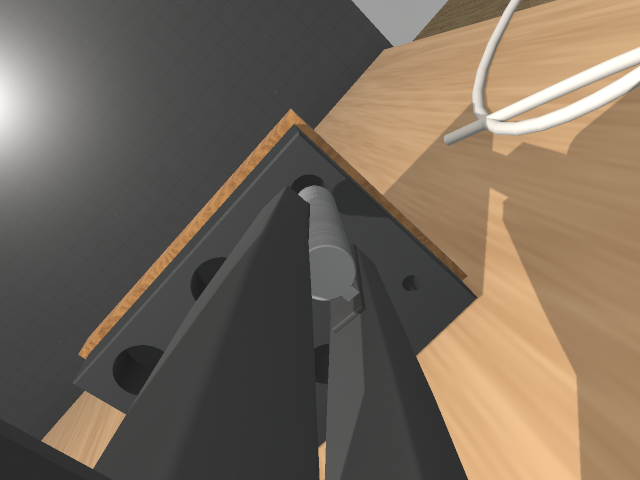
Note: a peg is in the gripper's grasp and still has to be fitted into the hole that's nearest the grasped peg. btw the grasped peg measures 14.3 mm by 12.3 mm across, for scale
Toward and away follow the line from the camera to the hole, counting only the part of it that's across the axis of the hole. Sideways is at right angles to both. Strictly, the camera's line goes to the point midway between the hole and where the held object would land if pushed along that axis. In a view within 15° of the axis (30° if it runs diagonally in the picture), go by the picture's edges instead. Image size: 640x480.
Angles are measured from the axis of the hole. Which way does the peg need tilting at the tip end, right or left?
Left

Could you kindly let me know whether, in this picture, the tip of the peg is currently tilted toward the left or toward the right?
The tip is tilted toward the right.

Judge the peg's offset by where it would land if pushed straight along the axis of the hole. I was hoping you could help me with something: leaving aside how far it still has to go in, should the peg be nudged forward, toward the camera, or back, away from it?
forward

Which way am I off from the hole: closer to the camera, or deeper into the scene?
Deeper into the scene.

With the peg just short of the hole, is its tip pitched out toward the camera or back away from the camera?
Back away from the camera
